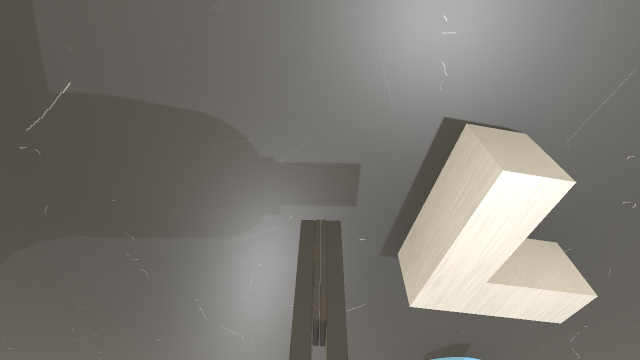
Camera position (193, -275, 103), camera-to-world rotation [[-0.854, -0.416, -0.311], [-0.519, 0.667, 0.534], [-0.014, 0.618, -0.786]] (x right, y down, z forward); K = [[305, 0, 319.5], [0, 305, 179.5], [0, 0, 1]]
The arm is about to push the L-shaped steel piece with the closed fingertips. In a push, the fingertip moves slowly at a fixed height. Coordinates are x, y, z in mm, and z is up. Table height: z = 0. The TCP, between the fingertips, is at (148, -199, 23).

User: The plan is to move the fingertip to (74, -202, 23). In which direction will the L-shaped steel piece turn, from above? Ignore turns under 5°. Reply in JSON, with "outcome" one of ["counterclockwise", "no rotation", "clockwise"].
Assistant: {"outcome": "counterclockwise"}
